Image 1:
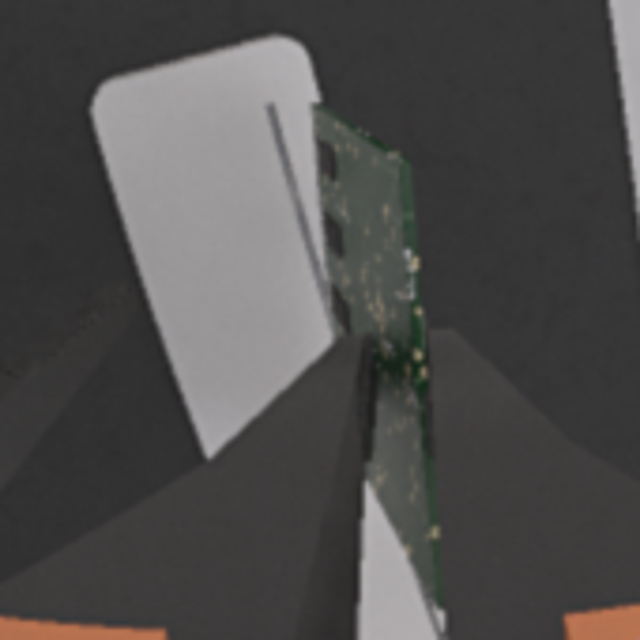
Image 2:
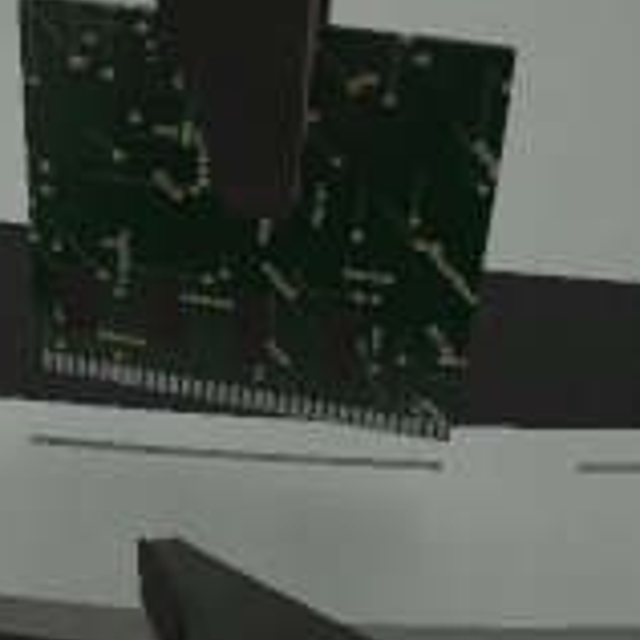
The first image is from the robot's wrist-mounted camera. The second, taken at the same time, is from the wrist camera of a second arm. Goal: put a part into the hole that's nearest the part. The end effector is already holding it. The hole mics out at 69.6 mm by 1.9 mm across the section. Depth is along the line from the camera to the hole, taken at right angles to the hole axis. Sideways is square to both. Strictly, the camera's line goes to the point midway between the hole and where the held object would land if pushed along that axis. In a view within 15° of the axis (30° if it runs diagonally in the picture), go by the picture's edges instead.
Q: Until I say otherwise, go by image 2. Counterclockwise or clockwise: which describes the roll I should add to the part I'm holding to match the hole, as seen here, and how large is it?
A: Counterclockwise, 10.7°.
